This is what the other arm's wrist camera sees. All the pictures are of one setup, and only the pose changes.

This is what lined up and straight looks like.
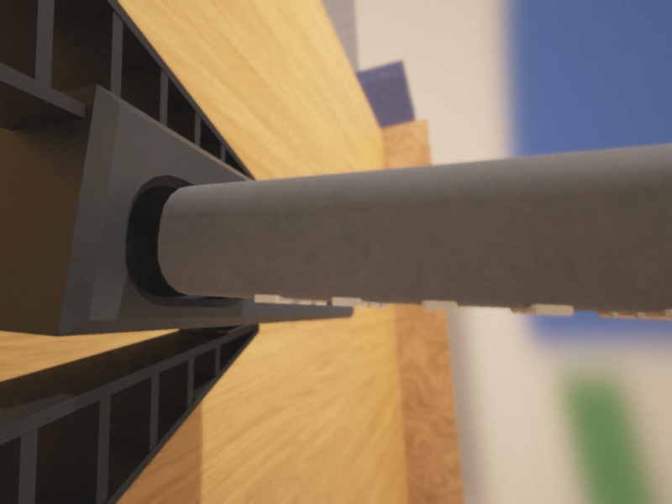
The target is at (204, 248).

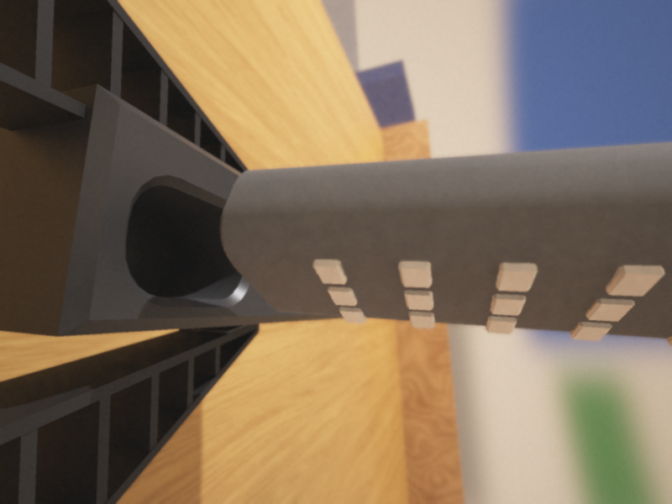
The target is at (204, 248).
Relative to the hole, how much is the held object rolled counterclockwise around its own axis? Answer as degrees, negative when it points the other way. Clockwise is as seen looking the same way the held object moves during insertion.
-24
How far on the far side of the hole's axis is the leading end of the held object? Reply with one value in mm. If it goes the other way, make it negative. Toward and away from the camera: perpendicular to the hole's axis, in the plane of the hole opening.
2.6
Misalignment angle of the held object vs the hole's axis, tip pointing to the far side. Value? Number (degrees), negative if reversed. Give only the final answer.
-2
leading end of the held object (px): (264, 246)

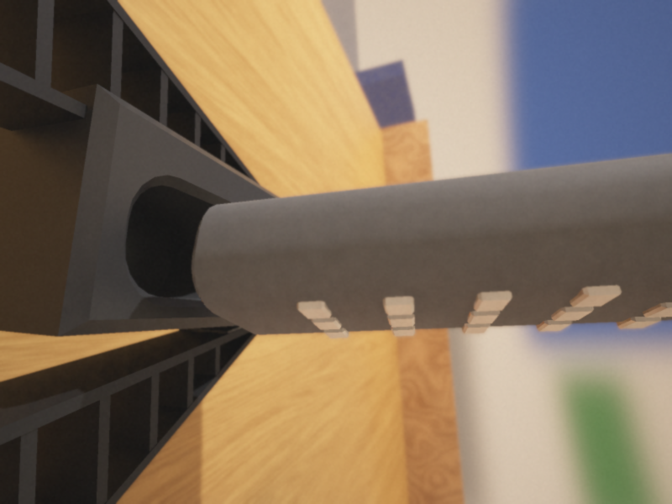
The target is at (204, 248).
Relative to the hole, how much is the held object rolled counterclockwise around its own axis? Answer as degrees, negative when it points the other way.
-15
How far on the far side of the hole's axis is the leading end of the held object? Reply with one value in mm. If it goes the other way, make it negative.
-0.6
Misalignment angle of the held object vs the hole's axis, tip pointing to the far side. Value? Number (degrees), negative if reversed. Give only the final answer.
-8
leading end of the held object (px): (237, 276)

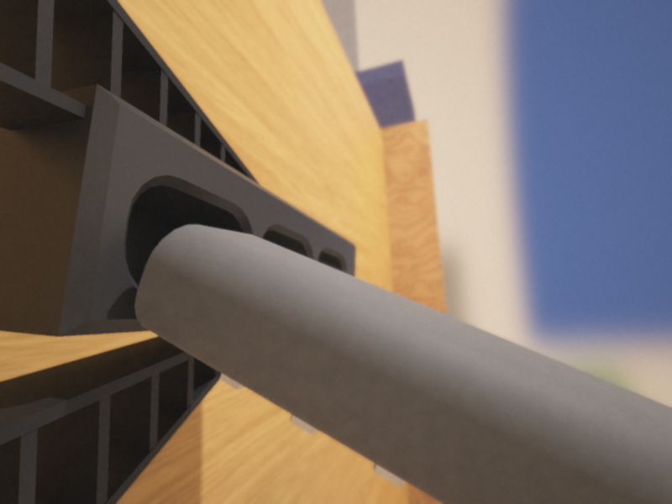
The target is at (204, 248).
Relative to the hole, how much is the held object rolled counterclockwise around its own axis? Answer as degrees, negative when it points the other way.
6
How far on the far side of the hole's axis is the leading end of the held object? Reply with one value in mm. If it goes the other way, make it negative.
-3.0
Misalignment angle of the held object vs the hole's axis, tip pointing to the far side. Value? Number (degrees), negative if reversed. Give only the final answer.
0
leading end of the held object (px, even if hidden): (206, 275)

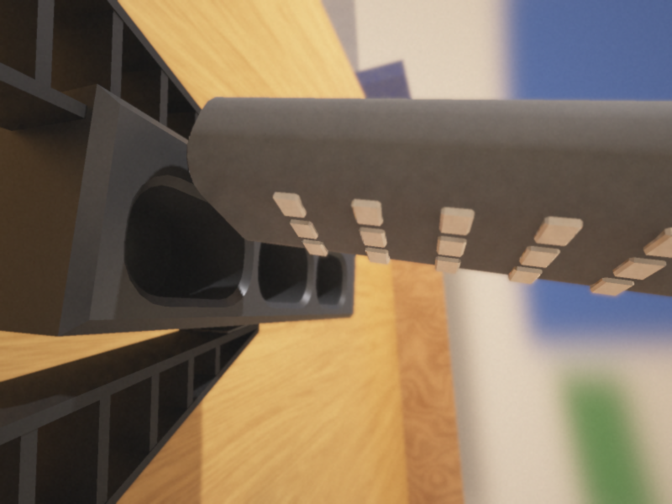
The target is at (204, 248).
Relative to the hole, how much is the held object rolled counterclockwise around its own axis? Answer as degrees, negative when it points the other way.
-16
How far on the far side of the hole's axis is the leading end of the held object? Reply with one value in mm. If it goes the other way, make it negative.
4.0
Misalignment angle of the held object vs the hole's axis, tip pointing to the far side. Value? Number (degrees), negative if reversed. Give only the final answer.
-2
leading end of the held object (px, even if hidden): (234, 176)
